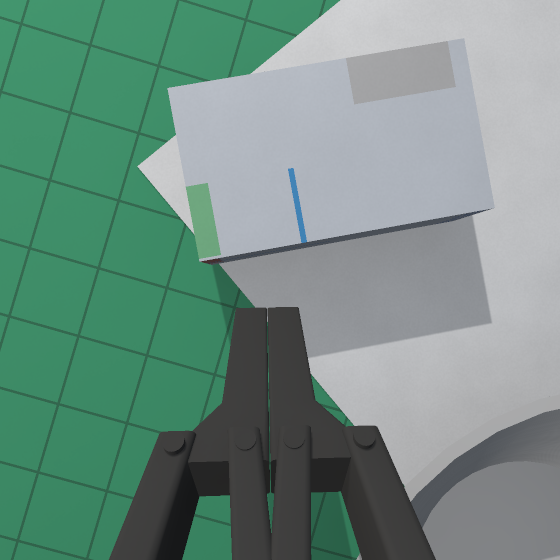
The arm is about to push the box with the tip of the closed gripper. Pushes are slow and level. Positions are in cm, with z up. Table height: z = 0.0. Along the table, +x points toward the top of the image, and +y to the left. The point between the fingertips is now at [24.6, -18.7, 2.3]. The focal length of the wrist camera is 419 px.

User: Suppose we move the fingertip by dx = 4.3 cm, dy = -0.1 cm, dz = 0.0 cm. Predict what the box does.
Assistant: It slides, and turns clockwise by about 20° (seen from above).

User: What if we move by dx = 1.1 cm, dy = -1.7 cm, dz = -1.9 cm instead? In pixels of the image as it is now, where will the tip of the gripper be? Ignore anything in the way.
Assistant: [315, 289]

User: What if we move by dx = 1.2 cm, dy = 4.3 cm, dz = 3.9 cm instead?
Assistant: [57, 292]
